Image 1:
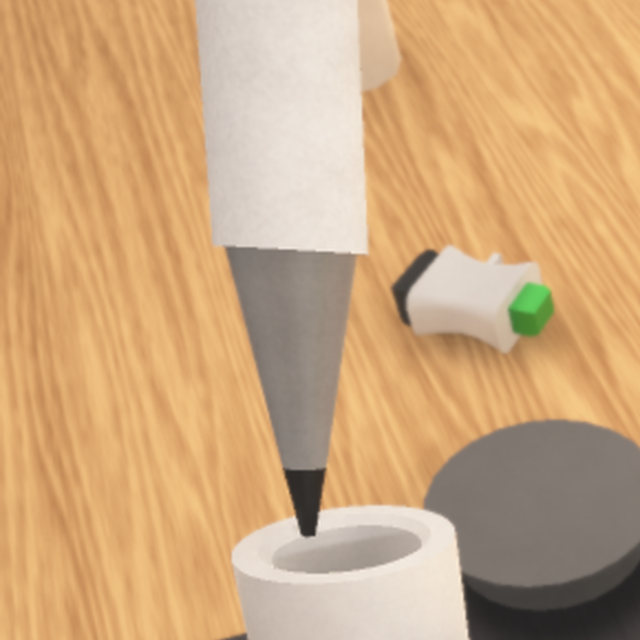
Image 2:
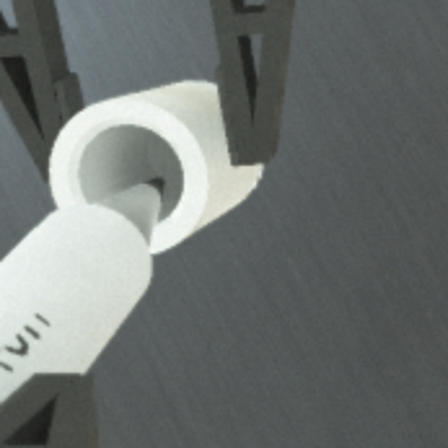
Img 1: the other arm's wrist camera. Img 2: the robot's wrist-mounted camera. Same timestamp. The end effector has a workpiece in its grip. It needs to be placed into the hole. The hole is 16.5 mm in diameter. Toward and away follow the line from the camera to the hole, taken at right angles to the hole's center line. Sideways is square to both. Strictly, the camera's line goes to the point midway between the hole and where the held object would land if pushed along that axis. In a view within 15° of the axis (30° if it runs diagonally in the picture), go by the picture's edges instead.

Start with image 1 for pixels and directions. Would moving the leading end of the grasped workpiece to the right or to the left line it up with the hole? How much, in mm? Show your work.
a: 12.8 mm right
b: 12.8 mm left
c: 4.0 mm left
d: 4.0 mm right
Leading end at (308, 535), hole at (346, 541)
Gap along the axis ≈ 0.3 mm
Pushed straight in, it lands at (308, 537)
Its miss has a component of 36.6 px to the left
Scale that way ≈ 9.23 px/mm
Offset = 36.6 / 9.23 = 4.0 mm
=> d
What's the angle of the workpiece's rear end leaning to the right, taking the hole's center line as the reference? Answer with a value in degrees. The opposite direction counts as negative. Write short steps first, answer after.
Leading end at (308, 535)
50 mm back along its center line: (283, 88)
If it were straight, that would be at (228, 82)
The difference has a component of 54.1 px to the right
At about 10.48 px/mm, that's 54.1 / 10.48 = 5.2 mm
Its rear end leans asin(5.2 / 50) = 6° that way, so its leading end points to the left
=> +6
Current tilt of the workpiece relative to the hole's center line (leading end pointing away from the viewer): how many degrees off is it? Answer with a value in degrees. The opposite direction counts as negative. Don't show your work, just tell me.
-9
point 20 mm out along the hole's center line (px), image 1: (319, 376)
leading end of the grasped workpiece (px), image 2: (160, 181)
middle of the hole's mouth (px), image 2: (129, 178)
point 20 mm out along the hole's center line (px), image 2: (85, 197)
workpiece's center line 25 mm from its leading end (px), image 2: (110, 238)
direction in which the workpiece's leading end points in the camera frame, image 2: [0.00, -0.41, 0.91]
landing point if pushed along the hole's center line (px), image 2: (160, 181)
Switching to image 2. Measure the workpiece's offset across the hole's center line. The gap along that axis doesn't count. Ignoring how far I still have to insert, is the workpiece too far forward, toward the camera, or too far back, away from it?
It's too far forward.
